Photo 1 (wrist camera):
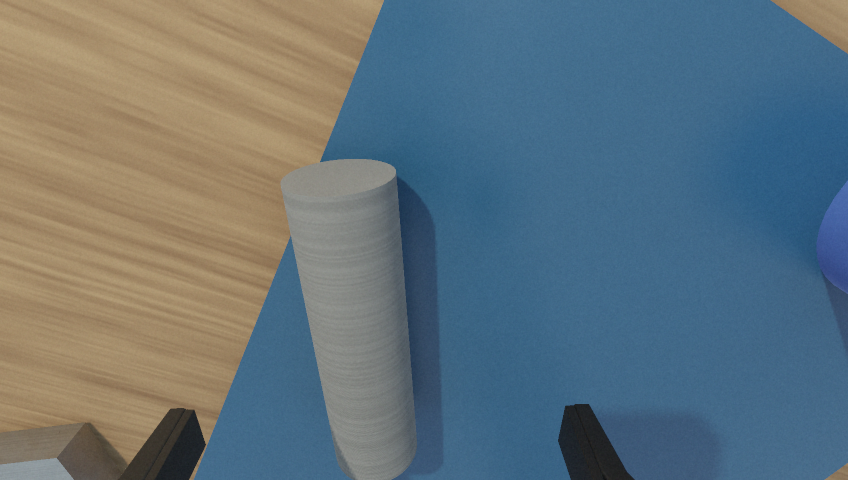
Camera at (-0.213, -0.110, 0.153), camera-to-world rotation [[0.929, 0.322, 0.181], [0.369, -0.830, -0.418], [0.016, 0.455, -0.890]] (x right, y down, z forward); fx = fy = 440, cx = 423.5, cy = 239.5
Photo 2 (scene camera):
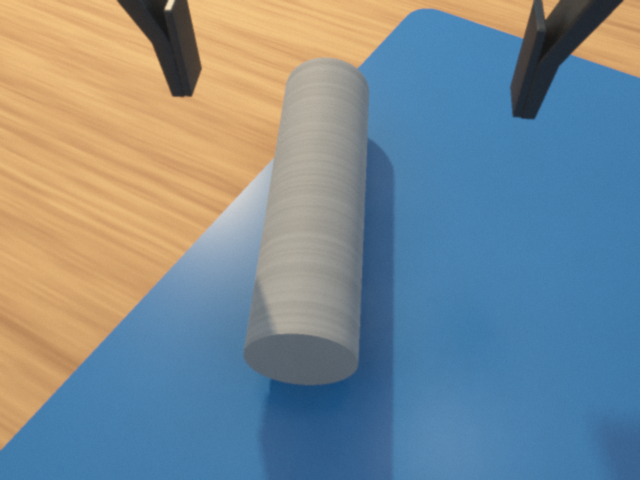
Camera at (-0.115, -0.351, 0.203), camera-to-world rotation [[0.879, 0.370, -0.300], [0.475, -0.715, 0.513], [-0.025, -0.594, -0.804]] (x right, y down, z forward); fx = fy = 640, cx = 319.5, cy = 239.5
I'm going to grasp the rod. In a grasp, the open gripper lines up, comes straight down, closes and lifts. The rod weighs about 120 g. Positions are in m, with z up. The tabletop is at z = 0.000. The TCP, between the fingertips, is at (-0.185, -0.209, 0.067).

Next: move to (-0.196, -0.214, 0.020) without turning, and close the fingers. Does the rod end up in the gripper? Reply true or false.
true

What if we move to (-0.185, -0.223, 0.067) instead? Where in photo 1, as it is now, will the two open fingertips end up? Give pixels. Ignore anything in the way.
(193, 458) and (537, 453)
